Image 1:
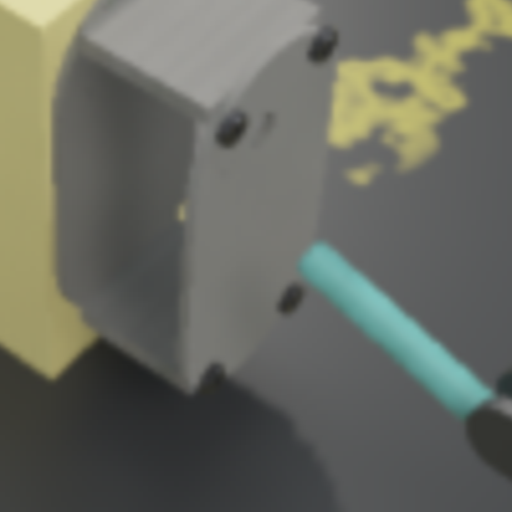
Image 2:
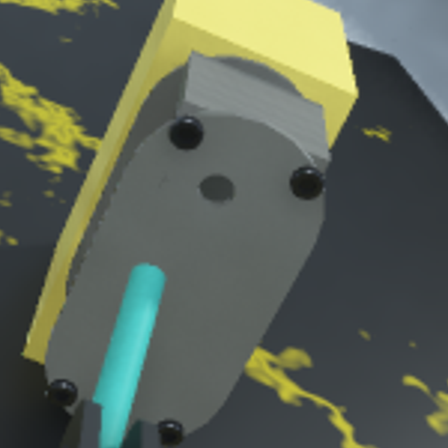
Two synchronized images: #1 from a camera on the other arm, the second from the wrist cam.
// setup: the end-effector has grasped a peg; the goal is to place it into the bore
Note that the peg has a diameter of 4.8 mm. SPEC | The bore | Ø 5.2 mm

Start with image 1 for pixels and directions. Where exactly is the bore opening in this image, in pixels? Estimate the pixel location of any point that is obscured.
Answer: (262, 130)

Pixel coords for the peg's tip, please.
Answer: (307, 254)

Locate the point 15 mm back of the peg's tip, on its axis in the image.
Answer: (399, 337)

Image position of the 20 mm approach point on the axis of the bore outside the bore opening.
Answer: (398, 209)

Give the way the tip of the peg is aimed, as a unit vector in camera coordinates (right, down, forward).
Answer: [-0.72, -0.67, 0.18]

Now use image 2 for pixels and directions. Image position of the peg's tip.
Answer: (148, 274)

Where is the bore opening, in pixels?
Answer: (216, 190)

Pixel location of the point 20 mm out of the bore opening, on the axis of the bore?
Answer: (211, 264)

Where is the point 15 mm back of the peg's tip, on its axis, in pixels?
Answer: (124, 360)

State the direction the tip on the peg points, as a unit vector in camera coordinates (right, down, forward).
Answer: [0.19, -0.63, 0.75]

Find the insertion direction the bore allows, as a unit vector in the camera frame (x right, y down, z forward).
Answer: [0.06, -0.40, 0.91]

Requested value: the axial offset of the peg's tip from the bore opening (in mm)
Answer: 12

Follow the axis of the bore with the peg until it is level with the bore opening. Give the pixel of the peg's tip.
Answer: (155, 232)

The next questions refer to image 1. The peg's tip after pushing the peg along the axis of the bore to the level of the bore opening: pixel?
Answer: (231, 207)

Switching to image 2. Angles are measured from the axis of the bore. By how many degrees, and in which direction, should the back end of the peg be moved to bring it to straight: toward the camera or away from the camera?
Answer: 17°, toward the camera

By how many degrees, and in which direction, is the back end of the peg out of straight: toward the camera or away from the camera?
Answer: 17°, away from the camera

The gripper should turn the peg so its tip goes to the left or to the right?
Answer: So the tip goes to the left.

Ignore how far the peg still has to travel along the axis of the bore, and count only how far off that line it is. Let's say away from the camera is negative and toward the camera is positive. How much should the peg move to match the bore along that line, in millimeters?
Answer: +8 mm

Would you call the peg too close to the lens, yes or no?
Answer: No
